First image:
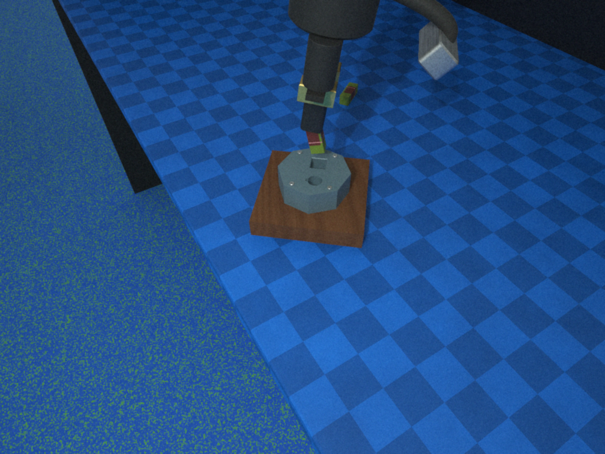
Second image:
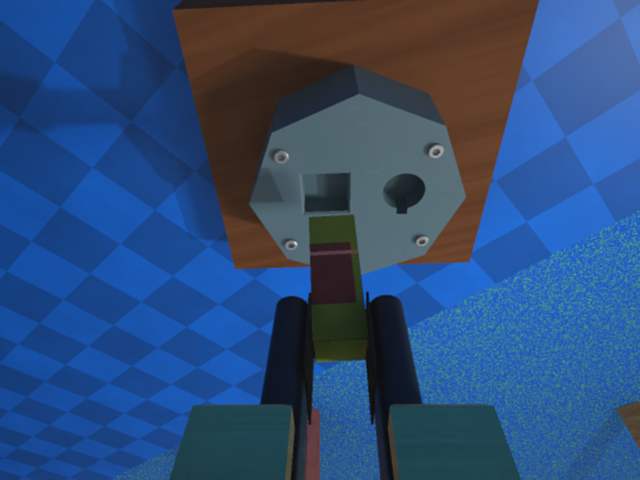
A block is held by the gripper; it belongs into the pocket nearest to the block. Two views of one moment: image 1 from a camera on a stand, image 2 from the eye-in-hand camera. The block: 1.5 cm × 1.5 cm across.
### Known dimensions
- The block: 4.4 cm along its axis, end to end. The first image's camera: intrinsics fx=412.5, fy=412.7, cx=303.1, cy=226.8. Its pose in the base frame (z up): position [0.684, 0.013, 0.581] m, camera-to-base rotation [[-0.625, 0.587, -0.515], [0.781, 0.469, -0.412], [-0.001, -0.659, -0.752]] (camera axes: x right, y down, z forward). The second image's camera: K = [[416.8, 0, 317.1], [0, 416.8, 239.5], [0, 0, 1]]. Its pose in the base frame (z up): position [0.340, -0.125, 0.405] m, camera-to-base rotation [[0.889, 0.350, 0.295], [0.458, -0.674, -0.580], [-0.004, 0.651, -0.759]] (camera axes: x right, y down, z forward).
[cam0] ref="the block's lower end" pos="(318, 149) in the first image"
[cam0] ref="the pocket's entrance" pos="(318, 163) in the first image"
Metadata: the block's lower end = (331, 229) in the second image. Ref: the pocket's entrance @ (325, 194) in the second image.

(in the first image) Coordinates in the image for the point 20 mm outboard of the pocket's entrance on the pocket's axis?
(319, 149)

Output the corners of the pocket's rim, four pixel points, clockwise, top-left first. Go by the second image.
(301, 175), (348, 174), (348, 211), (304, 213)

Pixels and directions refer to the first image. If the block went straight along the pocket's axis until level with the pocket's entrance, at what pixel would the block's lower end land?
(318, 164)

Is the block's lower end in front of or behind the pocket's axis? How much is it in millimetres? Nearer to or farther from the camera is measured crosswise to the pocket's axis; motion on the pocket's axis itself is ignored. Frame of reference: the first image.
1.9 mm in front

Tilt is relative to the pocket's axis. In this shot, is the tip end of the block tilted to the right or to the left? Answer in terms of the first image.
It's tilted to the right.

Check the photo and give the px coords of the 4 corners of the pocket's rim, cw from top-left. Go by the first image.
(312, 157), (326, 159), (325, 168), (309, 167)

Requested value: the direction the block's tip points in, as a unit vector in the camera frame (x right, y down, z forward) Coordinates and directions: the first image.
[0.21, 0.65, 0.74]

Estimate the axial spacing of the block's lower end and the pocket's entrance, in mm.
21.6

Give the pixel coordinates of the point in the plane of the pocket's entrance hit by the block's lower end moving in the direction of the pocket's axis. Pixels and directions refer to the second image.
(330, 194)

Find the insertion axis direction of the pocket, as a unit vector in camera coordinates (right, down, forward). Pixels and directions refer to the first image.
[0.00, 0.66, 0.75]

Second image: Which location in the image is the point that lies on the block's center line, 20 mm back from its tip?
(335, 278)

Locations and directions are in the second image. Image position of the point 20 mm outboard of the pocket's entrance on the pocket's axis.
(326, 226)

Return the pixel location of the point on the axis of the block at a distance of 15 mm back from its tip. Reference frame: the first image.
(316, 138)

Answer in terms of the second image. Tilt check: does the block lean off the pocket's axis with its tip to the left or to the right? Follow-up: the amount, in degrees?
1.9 degrees left
